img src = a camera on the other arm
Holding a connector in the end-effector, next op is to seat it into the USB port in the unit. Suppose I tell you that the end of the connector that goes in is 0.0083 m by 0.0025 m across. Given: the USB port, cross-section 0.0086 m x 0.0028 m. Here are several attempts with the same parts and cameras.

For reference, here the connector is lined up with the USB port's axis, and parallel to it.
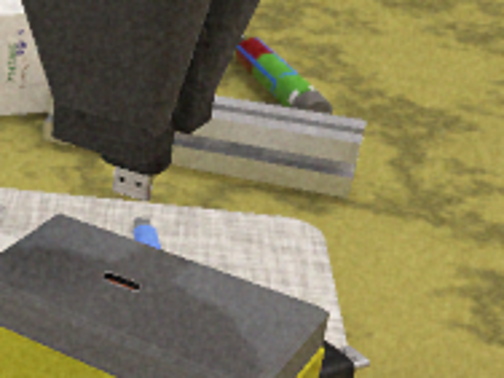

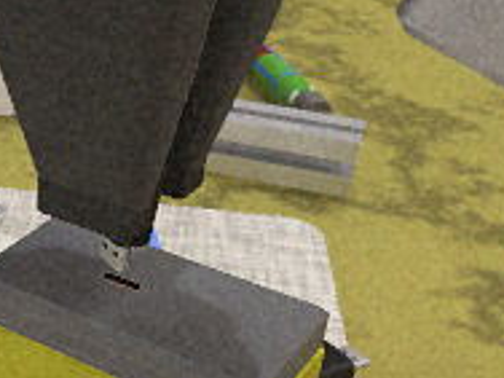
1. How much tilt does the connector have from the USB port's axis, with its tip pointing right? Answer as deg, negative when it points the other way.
-5
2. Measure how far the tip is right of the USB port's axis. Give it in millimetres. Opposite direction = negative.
-2.2
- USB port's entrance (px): (121, 281)

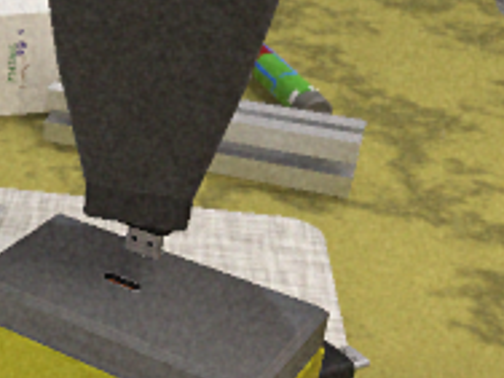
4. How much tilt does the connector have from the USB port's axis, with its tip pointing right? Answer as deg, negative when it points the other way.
-1
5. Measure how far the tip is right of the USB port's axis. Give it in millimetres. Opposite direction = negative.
3.6
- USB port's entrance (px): (121, 281)

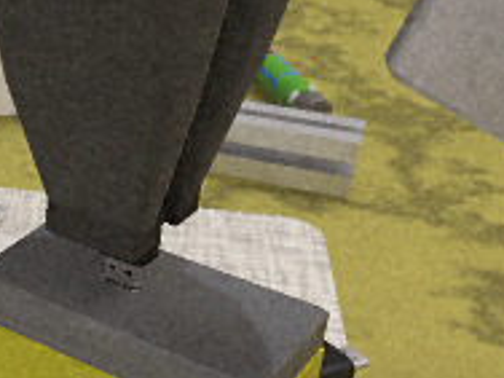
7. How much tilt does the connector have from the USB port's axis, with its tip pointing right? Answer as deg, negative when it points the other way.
0
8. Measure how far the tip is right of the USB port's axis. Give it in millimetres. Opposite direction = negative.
0.0
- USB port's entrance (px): (121, 281)

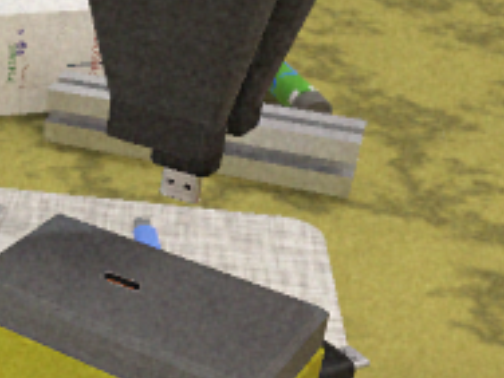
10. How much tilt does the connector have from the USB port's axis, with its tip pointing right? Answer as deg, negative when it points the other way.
-2
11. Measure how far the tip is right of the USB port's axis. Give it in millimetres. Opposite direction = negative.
9.2
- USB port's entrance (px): (121, 281)
